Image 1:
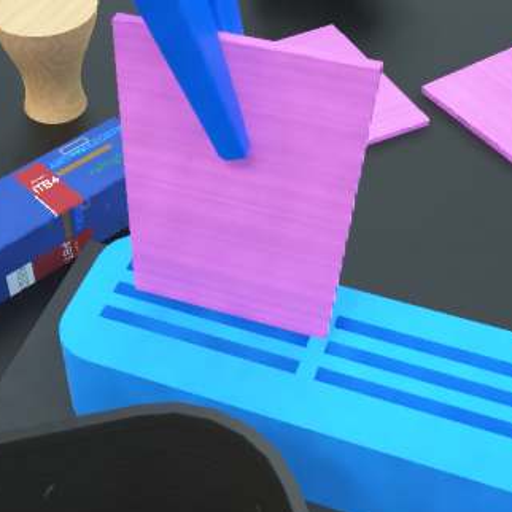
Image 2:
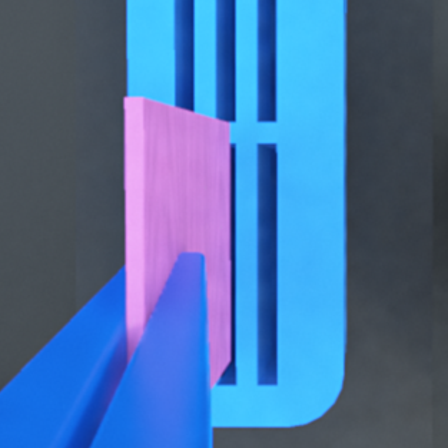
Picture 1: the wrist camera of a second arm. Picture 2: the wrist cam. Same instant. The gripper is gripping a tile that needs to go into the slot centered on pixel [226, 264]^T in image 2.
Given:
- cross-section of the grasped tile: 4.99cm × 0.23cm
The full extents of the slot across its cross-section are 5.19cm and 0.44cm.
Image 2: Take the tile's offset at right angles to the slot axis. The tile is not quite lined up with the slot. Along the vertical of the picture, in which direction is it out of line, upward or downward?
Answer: Upward
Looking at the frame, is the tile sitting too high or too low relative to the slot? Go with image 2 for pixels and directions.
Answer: Too high
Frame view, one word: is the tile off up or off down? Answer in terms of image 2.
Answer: up
